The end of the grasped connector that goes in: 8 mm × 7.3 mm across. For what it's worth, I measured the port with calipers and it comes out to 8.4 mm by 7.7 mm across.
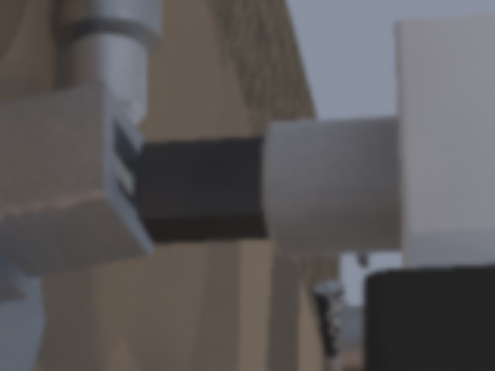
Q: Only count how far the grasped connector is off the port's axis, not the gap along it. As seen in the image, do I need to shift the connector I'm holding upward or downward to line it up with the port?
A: upward
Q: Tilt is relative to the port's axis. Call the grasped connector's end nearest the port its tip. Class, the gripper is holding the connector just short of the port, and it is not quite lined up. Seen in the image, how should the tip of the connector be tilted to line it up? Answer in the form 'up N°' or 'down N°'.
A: down 8°
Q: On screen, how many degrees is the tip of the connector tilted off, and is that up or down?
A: 8°, up
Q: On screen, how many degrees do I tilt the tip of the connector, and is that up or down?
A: 8°, down
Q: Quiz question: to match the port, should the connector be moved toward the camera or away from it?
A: Away from it
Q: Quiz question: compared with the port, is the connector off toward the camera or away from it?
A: Toward it
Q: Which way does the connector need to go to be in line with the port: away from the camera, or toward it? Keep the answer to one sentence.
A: It needs to go away from the camera.
